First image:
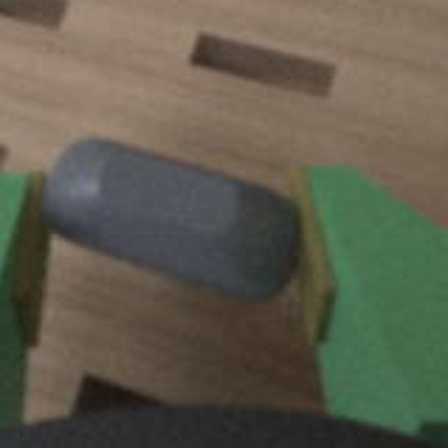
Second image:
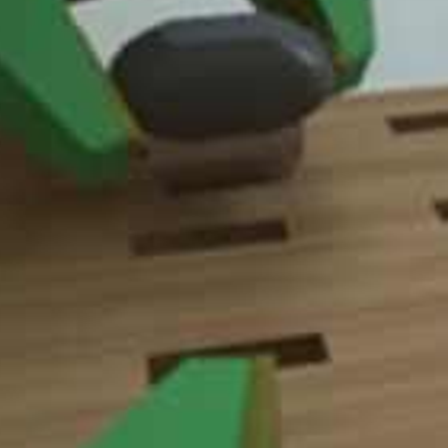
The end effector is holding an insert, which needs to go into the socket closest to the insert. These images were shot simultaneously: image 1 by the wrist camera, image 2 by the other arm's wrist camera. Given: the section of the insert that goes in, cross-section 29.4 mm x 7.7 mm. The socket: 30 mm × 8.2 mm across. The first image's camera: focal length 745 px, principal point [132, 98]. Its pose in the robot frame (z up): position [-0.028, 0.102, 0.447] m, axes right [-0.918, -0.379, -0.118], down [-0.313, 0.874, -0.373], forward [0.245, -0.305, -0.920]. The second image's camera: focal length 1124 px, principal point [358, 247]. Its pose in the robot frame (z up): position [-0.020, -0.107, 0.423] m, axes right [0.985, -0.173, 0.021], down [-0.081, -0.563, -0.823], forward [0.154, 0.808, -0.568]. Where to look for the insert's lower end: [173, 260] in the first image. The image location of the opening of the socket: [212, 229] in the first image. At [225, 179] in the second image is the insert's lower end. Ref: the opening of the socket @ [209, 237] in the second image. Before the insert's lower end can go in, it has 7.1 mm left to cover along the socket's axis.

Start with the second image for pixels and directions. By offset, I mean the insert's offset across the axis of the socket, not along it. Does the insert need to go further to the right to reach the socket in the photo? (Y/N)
N
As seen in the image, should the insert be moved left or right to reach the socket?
Left
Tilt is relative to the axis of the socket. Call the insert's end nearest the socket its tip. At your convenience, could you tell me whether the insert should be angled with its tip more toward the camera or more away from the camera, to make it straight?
Toward
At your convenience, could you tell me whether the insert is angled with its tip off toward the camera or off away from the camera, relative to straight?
Away
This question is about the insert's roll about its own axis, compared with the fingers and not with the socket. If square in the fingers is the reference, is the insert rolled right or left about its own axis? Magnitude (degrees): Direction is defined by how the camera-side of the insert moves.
left, 20°
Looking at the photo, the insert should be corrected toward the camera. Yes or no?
Yes
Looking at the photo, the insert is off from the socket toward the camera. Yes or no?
No
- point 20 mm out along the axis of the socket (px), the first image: [209, 204]
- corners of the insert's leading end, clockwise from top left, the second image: [165, 176], [280, 164], [285, 182], [168, 195]
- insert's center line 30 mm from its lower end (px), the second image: [220, 47]
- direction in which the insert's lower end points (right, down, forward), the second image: [-0.05, 0.74, 0.67]
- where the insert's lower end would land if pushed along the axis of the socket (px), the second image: [227, 210]
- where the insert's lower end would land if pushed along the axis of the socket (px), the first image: [175, 267]
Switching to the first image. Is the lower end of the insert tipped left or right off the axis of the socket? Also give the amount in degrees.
left, 3°
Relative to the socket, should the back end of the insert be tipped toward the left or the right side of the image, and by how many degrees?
Toward the left side, 3 degrees
